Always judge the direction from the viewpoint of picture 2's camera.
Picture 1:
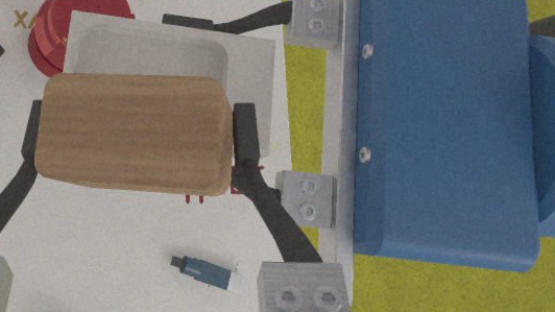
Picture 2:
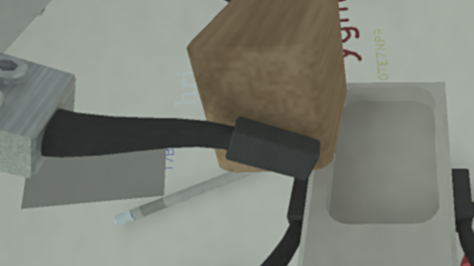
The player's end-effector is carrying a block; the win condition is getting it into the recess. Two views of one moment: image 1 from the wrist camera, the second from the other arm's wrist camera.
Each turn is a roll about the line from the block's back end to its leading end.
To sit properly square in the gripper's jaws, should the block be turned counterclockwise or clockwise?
Counterclockwise
